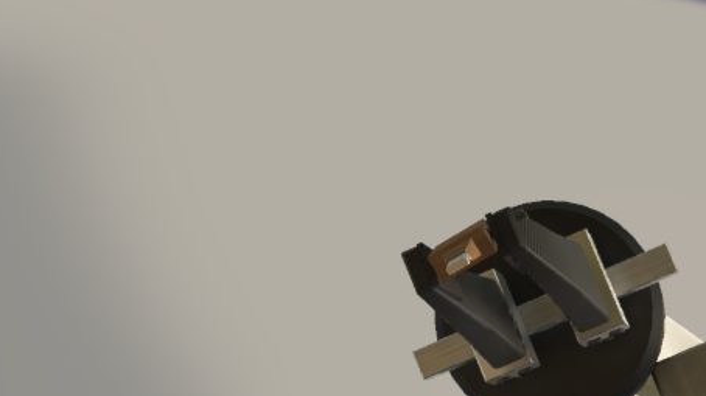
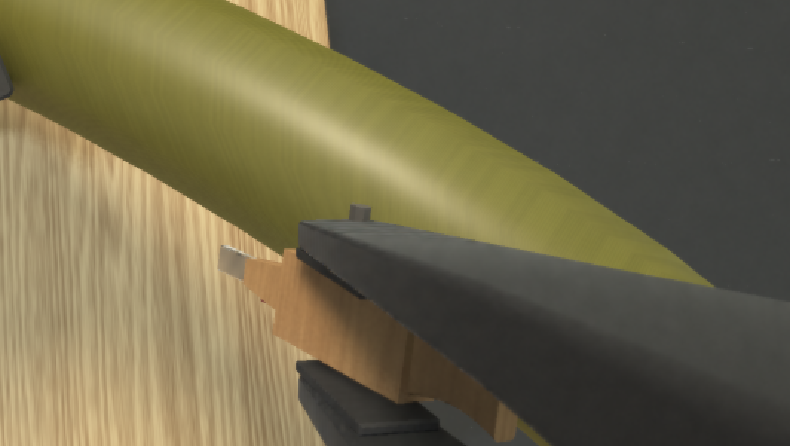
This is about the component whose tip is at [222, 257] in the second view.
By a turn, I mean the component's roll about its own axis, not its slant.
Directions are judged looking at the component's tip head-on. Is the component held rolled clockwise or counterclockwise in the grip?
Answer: Counterclockwise
